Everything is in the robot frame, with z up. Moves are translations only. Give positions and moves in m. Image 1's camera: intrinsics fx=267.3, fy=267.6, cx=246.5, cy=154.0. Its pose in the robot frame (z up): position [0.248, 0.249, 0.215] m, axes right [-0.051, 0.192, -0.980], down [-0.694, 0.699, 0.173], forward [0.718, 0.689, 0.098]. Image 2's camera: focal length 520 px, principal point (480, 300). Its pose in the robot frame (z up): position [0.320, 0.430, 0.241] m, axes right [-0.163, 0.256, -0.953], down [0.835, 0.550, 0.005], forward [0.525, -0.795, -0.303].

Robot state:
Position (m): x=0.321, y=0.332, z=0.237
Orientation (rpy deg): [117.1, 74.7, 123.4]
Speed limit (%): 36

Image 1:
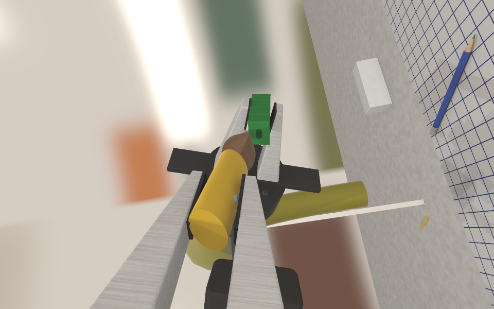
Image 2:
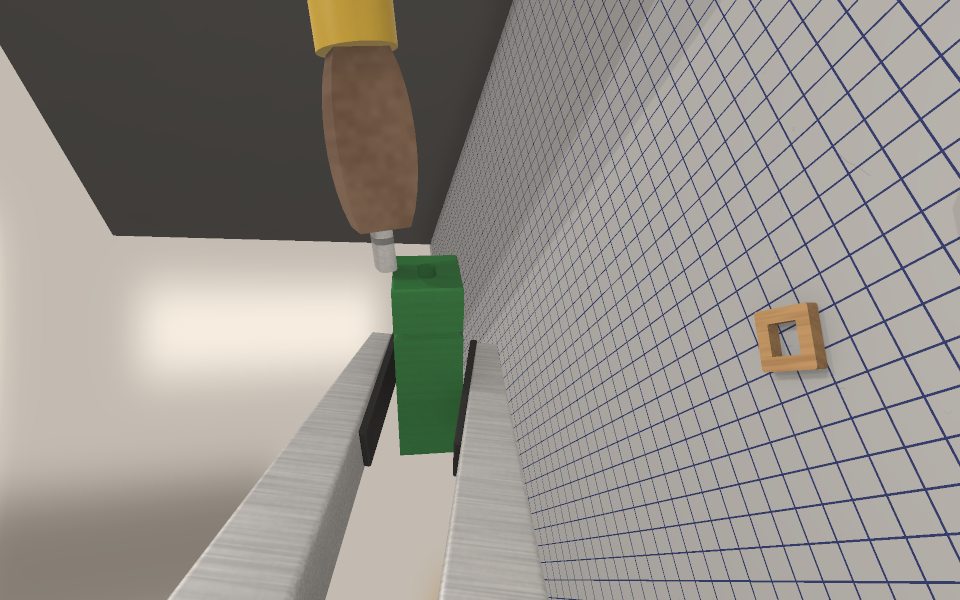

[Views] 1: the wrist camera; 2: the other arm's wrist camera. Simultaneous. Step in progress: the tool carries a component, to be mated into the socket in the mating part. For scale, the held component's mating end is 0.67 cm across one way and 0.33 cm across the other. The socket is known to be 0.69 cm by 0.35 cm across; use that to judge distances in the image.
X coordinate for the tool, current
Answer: 0.321 m
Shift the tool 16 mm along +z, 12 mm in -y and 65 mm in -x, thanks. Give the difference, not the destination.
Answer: x=-0.065, y=-0.012, z=0.016
